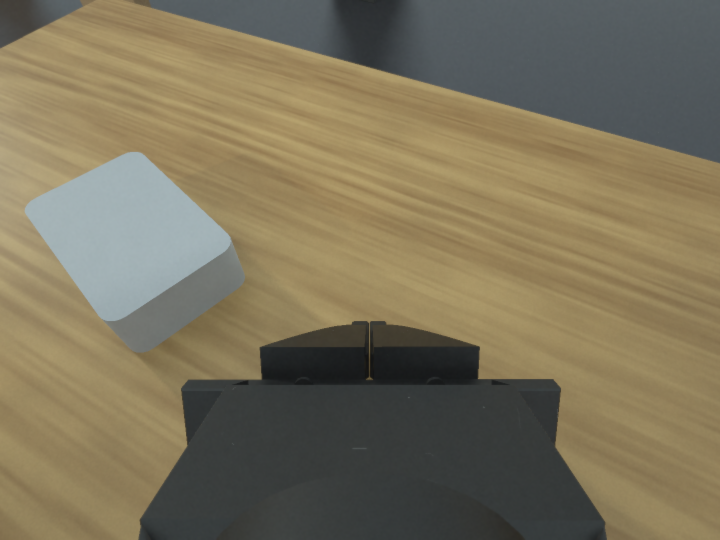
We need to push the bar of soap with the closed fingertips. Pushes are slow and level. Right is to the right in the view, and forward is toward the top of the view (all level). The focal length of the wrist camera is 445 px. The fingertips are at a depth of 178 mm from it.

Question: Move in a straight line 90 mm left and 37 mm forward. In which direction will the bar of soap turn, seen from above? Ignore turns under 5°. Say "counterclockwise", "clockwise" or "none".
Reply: none

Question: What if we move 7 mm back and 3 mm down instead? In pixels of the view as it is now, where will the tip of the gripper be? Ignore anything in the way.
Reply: (369, 351)

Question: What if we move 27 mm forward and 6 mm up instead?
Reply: (368, 270)

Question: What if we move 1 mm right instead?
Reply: (372, 332)

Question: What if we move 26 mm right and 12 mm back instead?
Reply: (436, 359)

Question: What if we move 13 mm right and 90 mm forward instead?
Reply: (392, 178)
